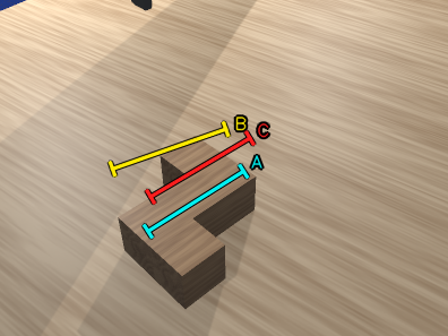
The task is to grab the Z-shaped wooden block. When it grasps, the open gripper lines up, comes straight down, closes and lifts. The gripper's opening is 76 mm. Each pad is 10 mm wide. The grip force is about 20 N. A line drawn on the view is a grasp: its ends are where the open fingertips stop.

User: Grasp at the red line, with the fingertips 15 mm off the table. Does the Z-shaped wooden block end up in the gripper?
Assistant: Yes.
